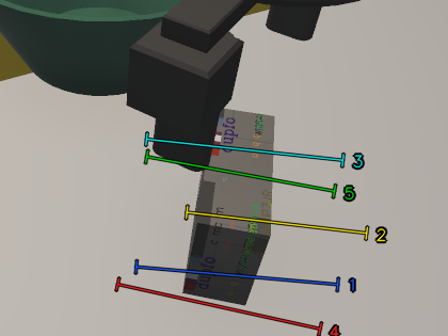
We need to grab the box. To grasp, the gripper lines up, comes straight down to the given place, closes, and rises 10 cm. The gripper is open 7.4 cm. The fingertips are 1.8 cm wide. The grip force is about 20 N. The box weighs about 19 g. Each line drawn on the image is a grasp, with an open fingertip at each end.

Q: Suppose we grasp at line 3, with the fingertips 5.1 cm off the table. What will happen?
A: The fingers miss it, and close on air.
